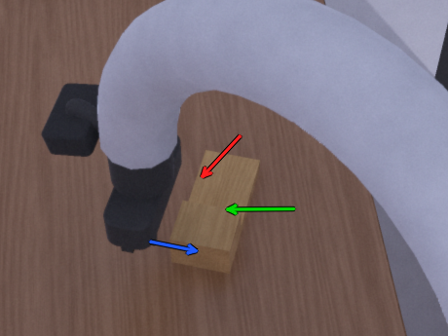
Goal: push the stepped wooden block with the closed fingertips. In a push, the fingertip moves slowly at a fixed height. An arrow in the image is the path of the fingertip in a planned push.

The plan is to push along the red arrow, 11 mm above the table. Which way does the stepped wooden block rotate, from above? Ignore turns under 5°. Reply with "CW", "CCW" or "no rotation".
CCW
